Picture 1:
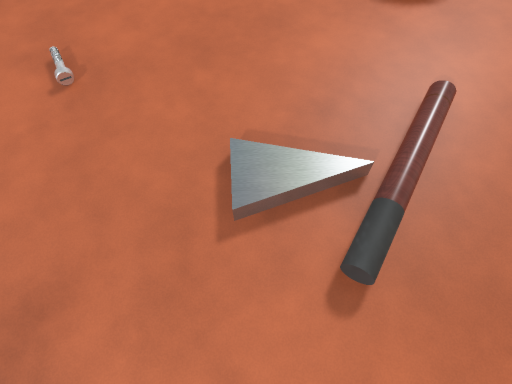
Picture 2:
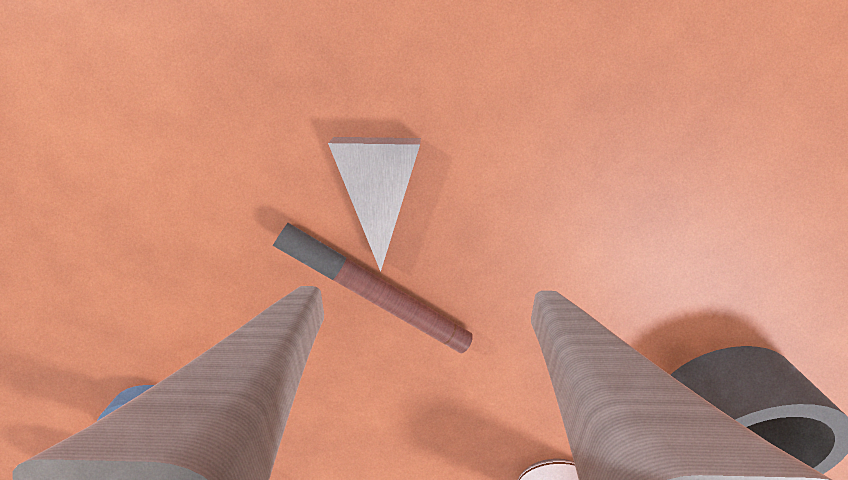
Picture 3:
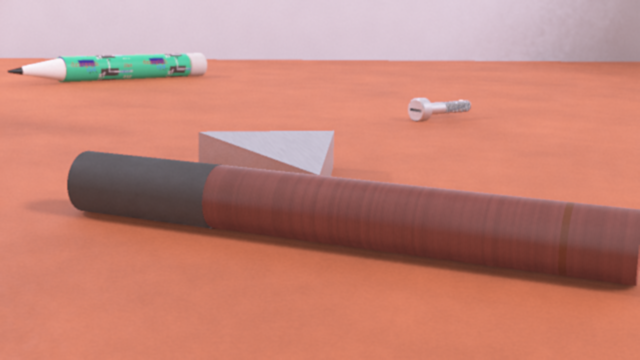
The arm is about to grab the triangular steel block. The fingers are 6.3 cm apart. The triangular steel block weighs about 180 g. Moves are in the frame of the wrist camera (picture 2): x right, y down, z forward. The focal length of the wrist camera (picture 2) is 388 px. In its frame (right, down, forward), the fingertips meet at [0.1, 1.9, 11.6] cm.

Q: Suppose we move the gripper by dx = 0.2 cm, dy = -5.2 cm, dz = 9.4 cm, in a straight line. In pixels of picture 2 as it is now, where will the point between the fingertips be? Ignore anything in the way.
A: [429, 179]

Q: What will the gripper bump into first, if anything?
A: The triangular steel block
